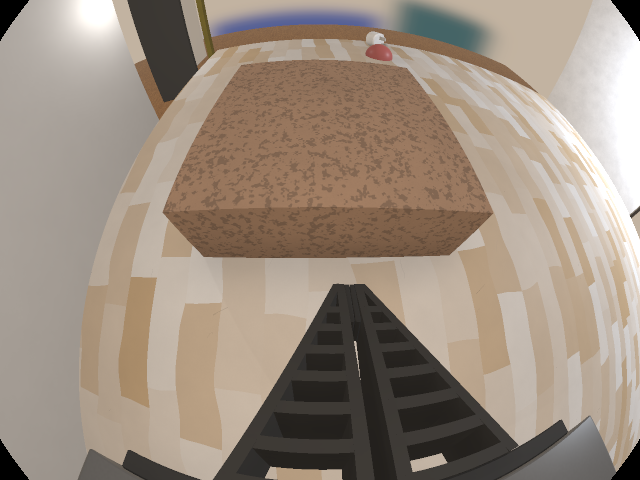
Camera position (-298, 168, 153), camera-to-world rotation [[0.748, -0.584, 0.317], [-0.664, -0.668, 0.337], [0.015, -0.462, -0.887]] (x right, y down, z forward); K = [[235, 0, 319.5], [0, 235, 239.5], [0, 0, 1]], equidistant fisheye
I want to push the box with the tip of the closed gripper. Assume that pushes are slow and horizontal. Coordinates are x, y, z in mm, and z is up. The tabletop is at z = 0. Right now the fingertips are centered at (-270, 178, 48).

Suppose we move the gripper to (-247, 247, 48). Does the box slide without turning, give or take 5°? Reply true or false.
false

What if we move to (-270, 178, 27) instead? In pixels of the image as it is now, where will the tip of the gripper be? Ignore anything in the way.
(343, 303)

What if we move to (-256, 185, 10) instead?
(348, 286)
